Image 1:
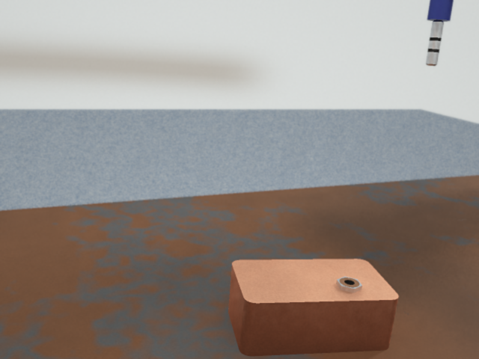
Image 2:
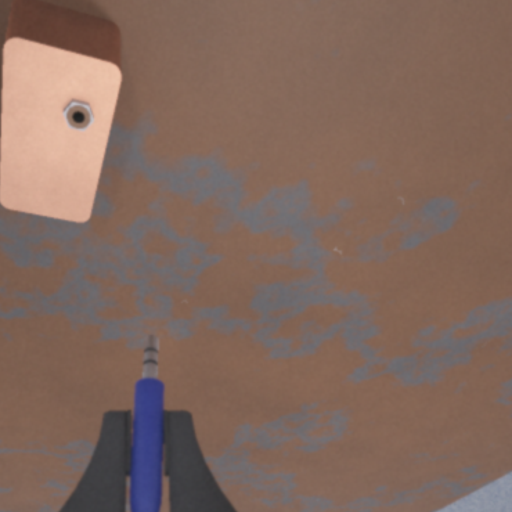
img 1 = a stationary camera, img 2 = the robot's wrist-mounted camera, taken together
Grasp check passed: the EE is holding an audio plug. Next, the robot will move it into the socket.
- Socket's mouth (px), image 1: x=349, y=282
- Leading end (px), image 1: x=431, y=65
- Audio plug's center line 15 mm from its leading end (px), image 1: x=438, y=17
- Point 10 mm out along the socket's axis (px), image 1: x=353, y=260
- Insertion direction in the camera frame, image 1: [-0.07, 0.95, 0.29]
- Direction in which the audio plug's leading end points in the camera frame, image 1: [-0.08, 0.97, 0.23]
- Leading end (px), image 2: x=151, y=337
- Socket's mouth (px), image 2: x=78, y=117
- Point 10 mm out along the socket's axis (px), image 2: x=77, y=136
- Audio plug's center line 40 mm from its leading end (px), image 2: x=145, y=490
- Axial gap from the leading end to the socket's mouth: 89.0 mm
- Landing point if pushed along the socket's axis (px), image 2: x=142, y=113
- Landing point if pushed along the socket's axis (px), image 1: x=386, y=308

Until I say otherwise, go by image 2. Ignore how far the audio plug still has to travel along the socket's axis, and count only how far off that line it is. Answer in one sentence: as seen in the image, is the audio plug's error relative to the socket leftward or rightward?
Its error is rightward.

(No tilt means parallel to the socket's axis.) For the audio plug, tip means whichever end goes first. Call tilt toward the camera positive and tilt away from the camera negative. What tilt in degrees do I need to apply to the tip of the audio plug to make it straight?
+1.6°

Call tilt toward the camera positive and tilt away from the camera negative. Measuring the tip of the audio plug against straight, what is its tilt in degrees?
-1.6°

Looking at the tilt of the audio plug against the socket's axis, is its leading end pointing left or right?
Right

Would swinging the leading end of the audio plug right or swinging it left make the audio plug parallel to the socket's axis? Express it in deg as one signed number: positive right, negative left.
-3.6

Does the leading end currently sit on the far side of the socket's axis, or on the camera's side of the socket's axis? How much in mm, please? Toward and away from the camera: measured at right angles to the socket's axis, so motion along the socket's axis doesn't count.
Camera's side, 2.2 mm

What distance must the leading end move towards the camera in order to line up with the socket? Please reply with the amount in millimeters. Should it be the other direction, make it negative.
-2.2
